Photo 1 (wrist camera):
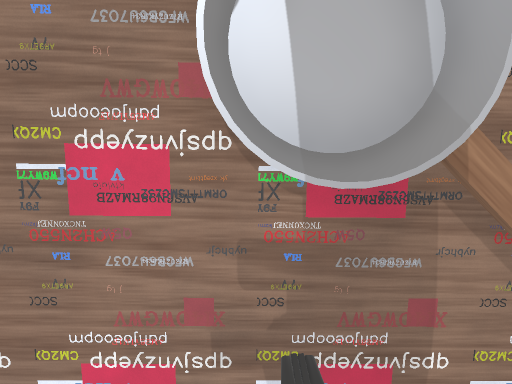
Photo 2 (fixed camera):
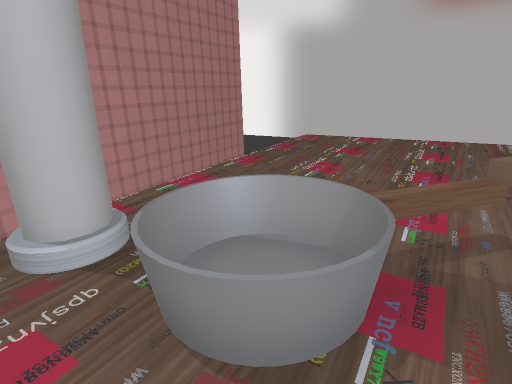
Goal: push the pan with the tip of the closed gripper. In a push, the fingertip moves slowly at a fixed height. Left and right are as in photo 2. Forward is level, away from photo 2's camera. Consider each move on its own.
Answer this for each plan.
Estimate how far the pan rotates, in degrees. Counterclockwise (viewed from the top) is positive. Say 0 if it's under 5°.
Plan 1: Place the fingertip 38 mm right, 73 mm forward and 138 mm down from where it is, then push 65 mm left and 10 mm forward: 0
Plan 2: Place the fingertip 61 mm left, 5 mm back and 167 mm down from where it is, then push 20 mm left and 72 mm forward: -21
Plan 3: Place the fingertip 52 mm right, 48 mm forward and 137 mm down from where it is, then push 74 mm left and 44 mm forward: 10
